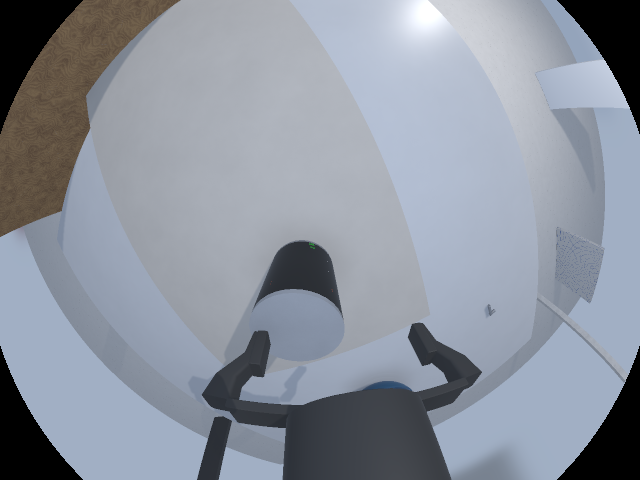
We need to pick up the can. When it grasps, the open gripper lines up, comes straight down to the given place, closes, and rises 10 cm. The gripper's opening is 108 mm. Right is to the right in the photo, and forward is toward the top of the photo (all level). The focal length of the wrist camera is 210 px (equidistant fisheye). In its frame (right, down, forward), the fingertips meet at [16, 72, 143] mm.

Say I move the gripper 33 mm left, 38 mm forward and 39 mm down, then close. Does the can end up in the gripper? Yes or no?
No
